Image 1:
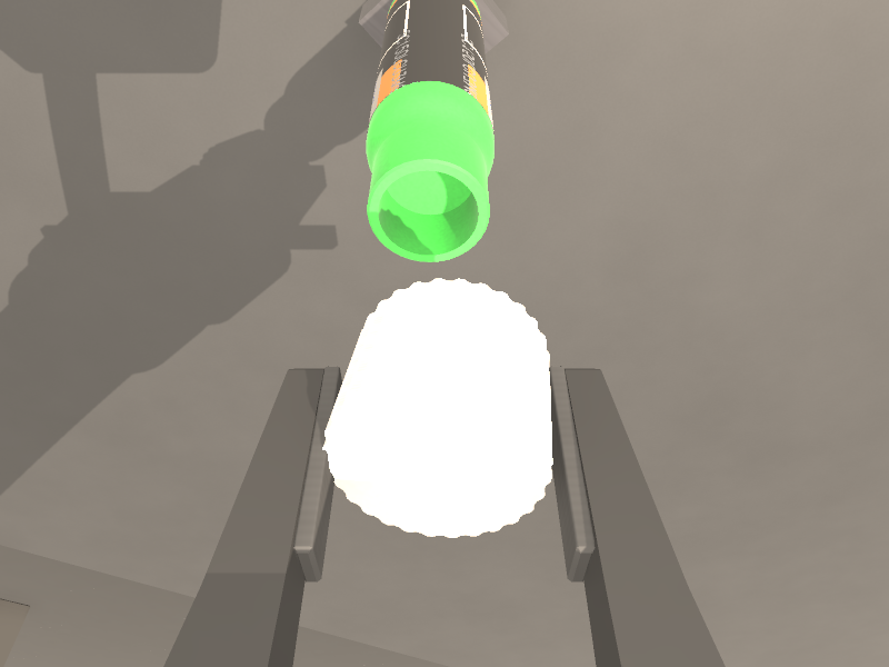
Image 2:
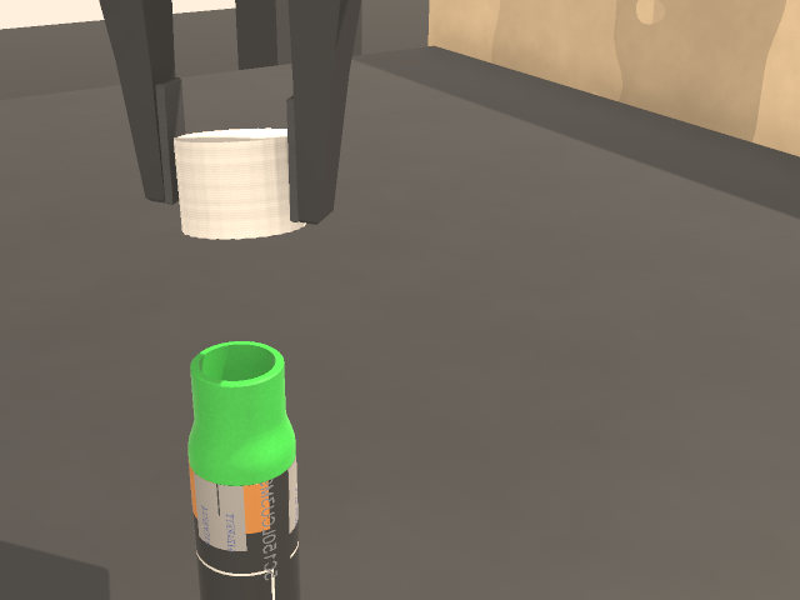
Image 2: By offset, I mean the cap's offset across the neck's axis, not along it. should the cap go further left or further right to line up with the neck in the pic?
further left

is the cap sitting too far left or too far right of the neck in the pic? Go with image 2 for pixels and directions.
too far right

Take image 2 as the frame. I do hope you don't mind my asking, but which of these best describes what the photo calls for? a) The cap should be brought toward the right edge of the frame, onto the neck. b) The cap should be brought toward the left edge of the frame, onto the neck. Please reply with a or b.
b

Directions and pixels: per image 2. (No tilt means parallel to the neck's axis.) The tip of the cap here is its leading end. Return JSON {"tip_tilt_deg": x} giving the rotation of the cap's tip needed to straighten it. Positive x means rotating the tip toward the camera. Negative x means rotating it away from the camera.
{"tip_tilt_deg": -11}

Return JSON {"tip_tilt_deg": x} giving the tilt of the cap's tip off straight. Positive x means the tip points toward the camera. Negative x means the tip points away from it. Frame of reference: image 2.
{"tip_tilt_deg": 11}

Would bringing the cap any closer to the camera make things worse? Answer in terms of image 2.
Yes

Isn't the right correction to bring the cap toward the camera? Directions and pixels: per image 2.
No

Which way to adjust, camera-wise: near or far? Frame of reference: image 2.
Far.
